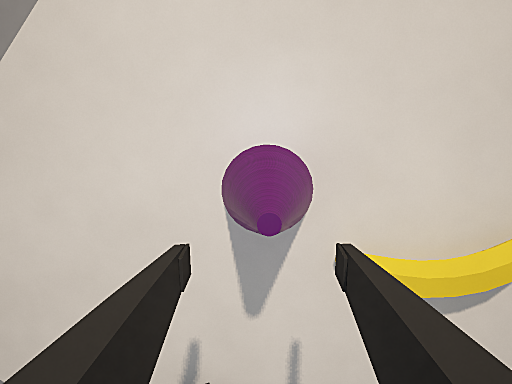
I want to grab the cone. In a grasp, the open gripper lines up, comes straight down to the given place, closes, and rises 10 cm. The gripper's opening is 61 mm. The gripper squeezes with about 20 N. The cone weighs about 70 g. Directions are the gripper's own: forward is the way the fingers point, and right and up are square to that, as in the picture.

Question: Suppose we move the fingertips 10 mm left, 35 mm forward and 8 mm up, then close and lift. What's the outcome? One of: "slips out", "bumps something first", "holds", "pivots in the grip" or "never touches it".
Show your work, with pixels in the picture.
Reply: Open fingertips: [182, 215] and [301, 215]
Their height above the table: 48 mm
Way in: clear.
The fingers overlap it by 21 mm from their tips.
Width at the pads: 24 mm
Once gripped, the pads press on it about 20° from head-on.
Weight: about 70 g
Center of mass: [267, 198], 2 mm horizontally from the middle of where it's gripped
The pads can hold that.
Answer: holds

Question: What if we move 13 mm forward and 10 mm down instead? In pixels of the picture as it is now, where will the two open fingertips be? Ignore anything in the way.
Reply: [197, 268] and [328, 268]
